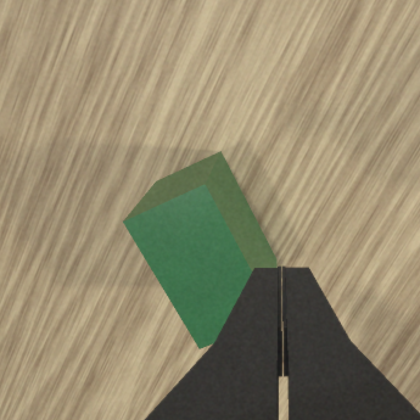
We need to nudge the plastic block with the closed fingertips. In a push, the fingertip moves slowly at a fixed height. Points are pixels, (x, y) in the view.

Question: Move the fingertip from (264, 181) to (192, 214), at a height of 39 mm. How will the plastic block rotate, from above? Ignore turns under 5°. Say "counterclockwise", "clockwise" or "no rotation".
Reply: counterclockwise
